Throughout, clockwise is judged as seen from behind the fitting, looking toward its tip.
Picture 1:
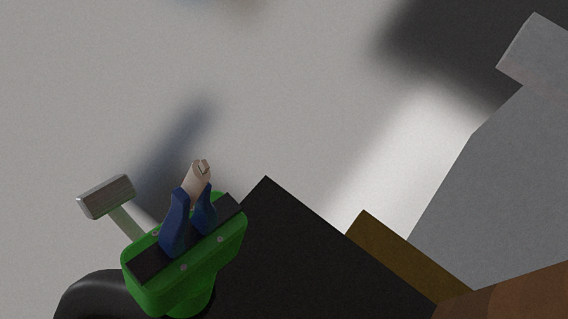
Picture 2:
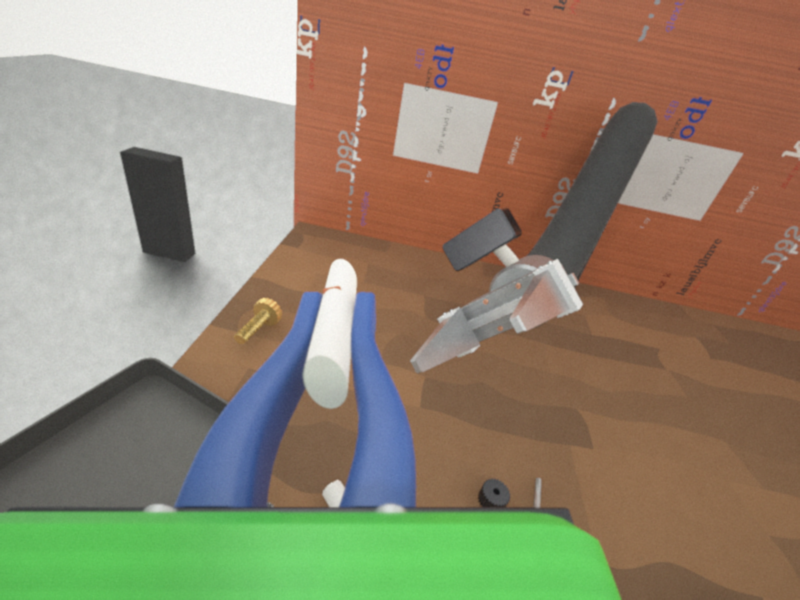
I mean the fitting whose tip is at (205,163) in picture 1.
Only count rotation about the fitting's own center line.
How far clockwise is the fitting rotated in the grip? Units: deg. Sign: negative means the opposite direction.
-11
